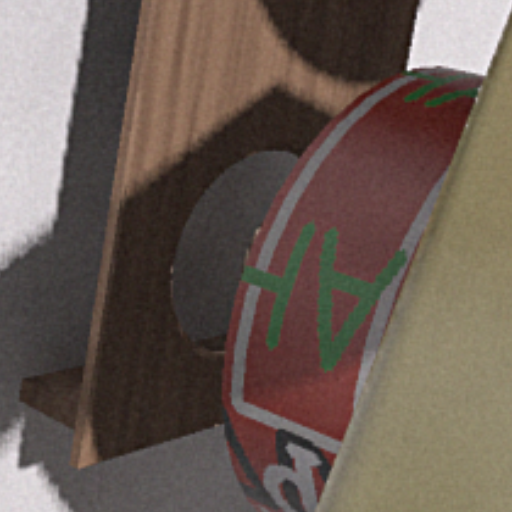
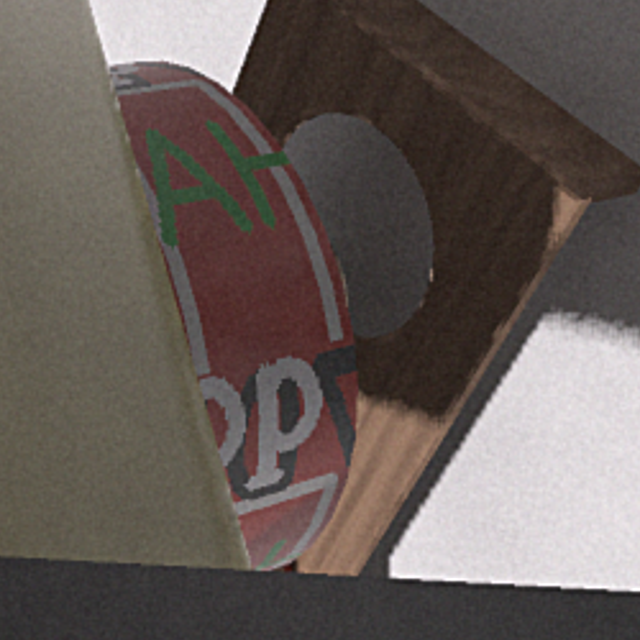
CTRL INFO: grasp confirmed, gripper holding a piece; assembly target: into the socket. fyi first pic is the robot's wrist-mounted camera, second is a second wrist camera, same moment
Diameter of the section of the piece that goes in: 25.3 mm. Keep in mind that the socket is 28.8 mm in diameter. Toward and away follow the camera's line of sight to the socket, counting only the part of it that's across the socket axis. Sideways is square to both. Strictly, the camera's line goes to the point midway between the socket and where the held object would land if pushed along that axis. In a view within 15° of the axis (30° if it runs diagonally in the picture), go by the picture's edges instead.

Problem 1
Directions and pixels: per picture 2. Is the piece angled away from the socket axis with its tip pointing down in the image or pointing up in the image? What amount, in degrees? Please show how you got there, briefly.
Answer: Tip at [291, 284]
10 mm back along its center line: [225, 299]
If it were straight, that would be at [226, 298]
The difference has a component of 0.2 px down in the image
At about 8.7 px/mm, that's 0.2 / 8.7 = 0.0 mm
Its back end leans asin(0.0 / 10) = 0° that way
=> 0 degrees
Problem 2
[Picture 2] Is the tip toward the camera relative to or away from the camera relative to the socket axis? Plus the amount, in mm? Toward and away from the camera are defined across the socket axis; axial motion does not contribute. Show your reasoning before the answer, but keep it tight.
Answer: Picture 2: tip at [291, 284], socket at [336, 226]
Picture 1: tip at [294, 264], socket at [261, 254]
Let g be the gap along the axis, d the offset away from picture 2's camera, and s the offset downward in picture 2
s ≈ 5.8 mm
In picture 2 it looks 6.7 mm out along the axis: 0.73 g + 0.68 d - 0.02 s = 6.7
In picture 1 it looks -0.3 mm across the axis (down is positive): -0.94 d - 0.34 s = -0.3
Solving: g = 11.0 mm, d = -1.8 mm
=> toward, 1.8 mm
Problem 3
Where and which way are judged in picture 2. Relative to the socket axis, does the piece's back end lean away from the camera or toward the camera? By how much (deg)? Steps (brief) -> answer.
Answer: Tip at [291, 284]
10 mm back along its center line: [225, 299]
If it were straight, that would be at [226, 298]
The difference has a component of 1.6 px away from the camera
At about 5.25 px/mm, that's 1.6 / 5.25 = 0.3 mm
Its back end leans asin(0.3 / 10) = 2° that way, so its tip points toward the camera
=> away, 2 degrees
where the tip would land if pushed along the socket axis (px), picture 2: [358, 269]
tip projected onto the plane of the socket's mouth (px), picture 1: [233, 241]
